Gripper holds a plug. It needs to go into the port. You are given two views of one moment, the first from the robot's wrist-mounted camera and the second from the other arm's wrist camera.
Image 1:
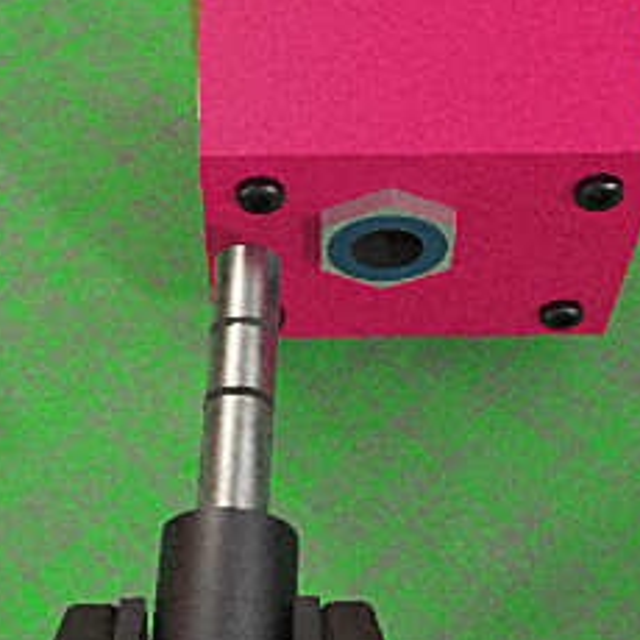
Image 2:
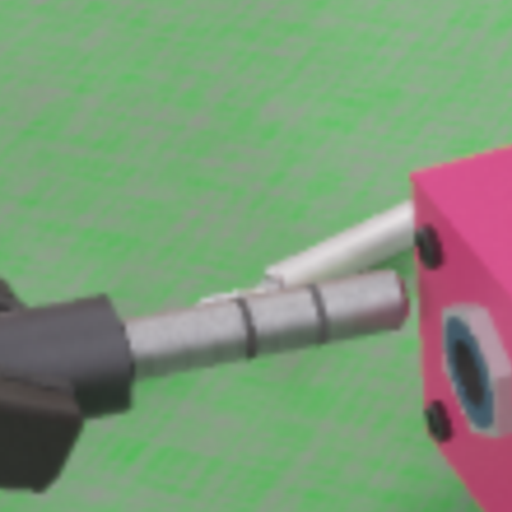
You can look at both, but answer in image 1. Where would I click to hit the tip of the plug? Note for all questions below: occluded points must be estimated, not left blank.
(249, 256)
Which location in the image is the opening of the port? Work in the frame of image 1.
(387, 249)
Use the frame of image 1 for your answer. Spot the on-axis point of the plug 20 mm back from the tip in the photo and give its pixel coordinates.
(237, 437)
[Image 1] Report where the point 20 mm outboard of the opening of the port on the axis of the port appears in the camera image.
(395, 435)
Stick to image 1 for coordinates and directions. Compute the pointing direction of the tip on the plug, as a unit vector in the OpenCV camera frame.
[0.04, -0.85, 0.53]
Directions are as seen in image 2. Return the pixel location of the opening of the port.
(468, 373)
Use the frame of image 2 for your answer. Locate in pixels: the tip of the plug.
(401, 297)
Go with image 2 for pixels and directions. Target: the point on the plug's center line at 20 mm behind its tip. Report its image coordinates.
(213, 334)
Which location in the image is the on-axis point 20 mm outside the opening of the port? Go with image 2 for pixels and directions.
(281, 430)
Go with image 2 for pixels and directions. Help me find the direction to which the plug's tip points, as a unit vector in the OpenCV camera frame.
[0.92, -0.22, 0.33]
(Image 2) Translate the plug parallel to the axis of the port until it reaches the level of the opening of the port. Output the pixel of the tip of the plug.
(414, 294)
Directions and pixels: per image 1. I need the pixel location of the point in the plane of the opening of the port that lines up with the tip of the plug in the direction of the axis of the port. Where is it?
(249, 244)
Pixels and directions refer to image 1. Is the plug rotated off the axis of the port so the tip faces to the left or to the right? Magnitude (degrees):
3 deg right
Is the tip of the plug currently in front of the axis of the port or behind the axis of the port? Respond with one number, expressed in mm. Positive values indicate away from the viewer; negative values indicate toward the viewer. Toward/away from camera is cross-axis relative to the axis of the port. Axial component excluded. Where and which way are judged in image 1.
-1.5
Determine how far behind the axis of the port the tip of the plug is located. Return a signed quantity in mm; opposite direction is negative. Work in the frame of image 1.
-1.5
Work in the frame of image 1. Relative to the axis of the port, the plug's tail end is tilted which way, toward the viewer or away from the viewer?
toward
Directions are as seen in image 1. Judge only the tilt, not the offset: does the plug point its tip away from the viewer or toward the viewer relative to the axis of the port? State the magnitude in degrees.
4 deg away
